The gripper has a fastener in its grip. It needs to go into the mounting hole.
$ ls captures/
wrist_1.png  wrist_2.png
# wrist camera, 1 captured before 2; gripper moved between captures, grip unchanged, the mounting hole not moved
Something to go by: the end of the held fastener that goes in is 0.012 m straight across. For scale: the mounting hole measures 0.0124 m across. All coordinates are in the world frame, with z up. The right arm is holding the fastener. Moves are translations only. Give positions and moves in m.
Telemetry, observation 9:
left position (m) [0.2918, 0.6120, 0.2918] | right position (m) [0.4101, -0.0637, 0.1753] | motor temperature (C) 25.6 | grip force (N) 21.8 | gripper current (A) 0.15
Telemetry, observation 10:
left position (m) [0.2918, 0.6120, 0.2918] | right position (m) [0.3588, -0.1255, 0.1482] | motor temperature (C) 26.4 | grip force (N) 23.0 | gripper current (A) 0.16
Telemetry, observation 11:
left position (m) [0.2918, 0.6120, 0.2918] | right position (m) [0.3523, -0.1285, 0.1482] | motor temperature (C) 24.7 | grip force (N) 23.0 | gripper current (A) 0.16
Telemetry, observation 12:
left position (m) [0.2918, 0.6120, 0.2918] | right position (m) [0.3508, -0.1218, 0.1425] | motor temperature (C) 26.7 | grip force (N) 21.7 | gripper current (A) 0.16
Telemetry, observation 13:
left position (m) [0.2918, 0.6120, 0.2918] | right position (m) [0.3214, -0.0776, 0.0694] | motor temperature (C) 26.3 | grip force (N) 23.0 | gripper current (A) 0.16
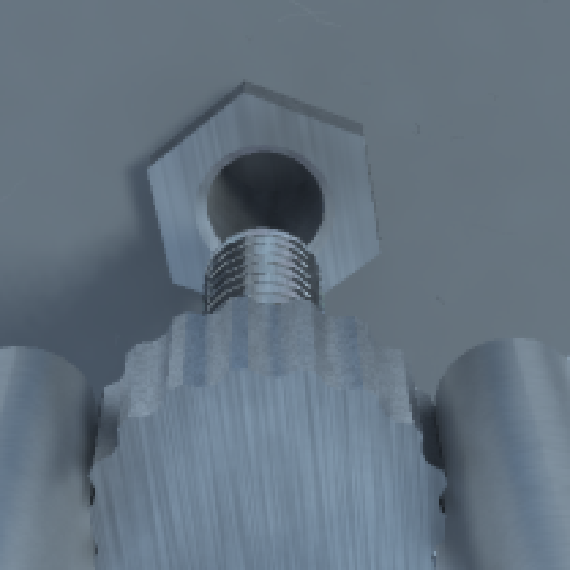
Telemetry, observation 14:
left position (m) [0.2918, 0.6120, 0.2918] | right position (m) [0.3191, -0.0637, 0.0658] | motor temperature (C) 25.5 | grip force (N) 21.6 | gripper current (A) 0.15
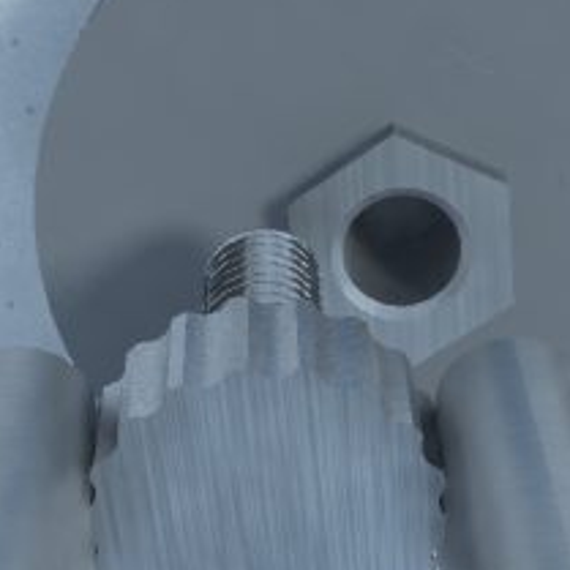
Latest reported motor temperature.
25.5 C
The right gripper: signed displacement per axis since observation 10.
[-0.0397, 0.0618, -0.0824]
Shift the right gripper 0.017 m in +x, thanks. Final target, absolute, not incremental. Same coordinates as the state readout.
[0.3361, -0.0637, 0.0658]
